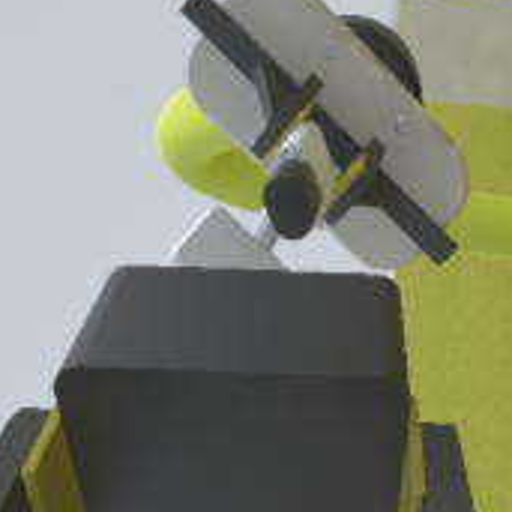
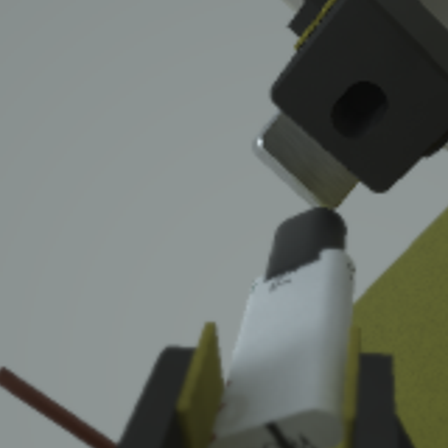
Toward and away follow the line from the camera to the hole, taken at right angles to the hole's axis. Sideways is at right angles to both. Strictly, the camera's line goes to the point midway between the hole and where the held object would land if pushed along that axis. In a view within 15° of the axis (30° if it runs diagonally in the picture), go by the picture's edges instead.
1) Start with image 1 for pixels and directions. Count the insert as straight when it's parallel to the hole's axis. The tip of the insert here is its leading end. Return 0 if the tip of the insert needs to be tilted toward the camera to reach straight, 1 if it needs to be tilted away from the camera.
1

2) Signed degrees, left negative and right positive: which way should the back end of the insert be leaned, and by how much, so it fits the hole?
-6°

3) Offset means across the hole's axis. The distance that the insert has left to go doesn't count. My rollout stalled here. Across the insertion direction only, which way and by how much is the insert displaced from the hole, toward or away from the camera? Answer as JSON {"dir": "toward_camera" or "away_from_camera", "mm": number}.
{"dir": "away_from_camera", "mm": 2.0}

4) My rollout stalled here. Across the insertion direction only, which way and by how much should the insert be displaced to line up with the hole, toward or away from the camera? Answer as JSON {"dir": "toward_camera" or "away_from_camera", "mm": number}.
{"dir": "toward_camera", "mm": 2.0}

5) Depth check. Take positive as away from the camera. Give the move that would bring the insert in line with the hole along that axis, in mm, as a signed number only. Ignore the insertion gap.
-2.0

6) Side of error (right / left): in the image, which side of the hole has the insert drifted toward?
Right

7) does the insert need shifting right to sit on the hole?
no

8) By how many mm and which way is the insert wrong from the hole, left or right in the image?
1.0 mm right
